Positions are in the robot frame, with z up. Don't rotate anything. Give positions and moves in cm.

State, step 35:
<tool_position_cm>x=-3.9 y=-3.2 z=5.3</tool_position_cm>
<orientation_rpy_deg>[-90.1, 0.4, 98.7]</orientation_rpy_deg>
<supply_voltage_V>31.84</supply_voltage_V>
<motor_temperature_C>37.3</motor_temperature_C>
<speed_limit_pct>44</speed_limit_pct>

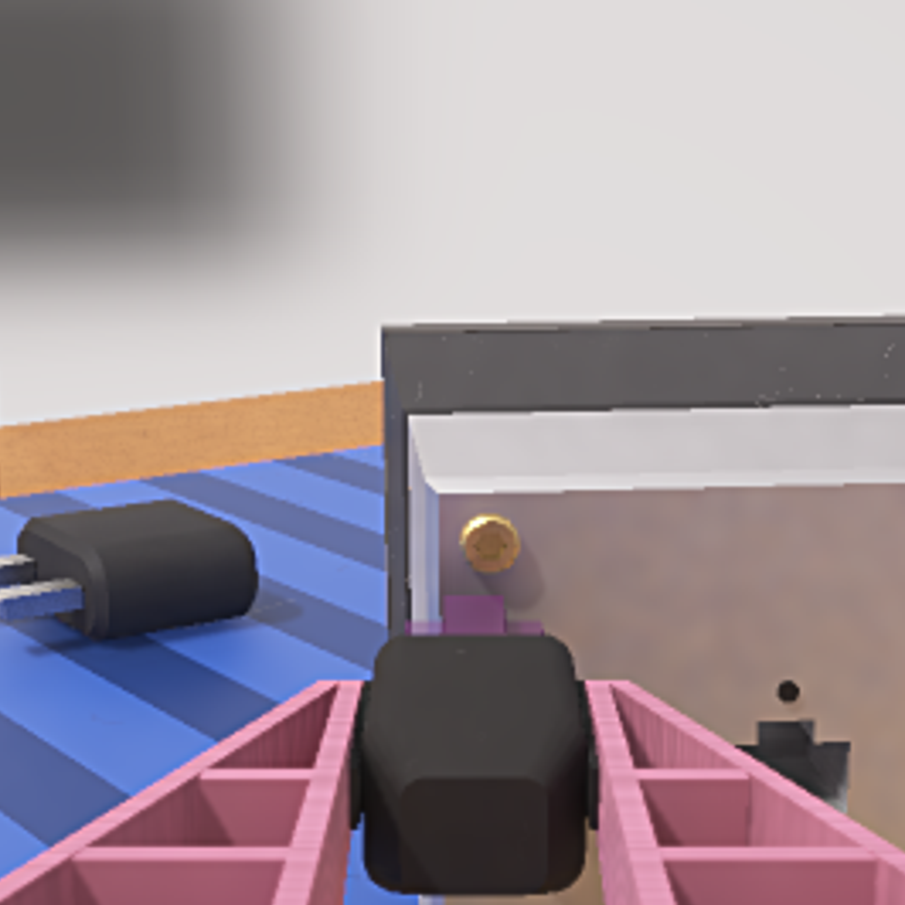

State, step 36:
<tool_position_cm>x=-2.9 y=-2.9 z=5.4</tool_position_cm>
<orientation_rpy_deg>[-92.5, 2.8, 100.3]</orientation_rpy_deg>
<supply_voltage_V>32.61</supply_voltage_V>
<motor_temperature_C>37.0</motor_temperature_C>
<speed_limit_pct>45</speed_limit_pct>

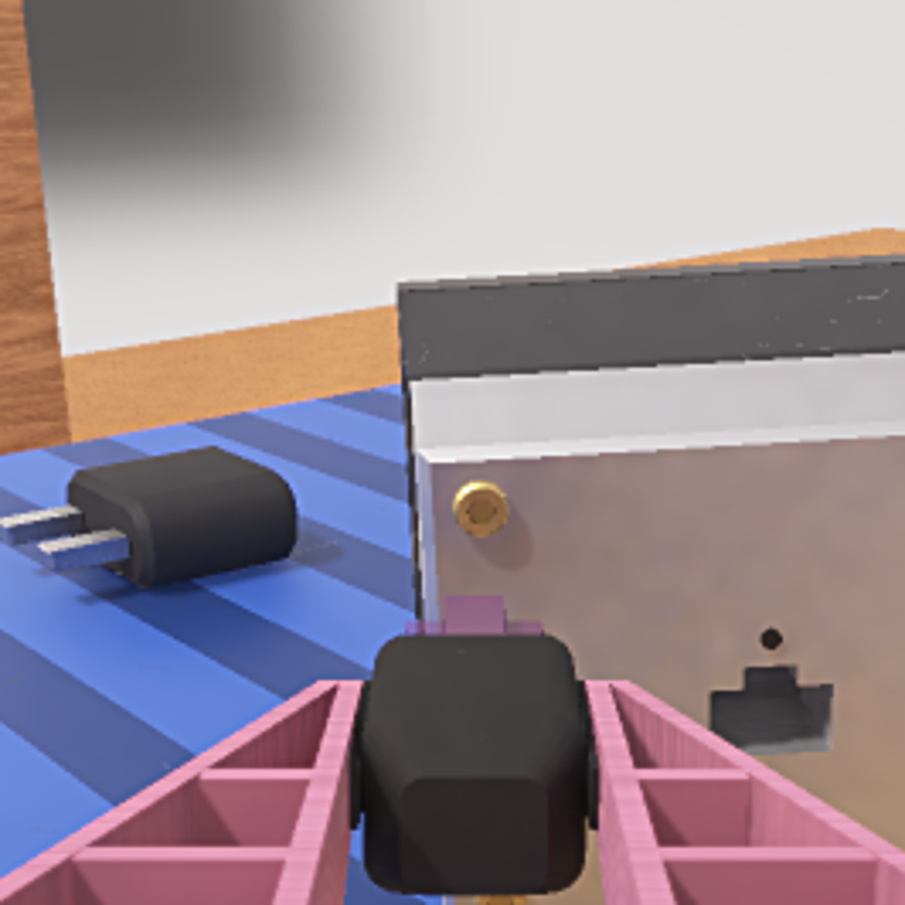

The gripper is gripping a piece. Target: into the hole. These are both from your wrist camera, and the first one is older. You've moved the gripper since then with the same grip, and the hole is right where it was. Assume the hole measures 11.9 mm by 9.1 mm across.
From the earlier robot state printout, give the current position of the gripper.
x=-2.9 y=-2.9 z=5.4
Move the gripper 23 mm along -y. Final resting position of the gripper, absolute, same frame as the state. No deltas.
x=-2.9 y=-5.2 z=5.4
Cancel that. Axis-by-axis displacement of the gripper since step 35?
x=1.0 y=0.3 z=0.1
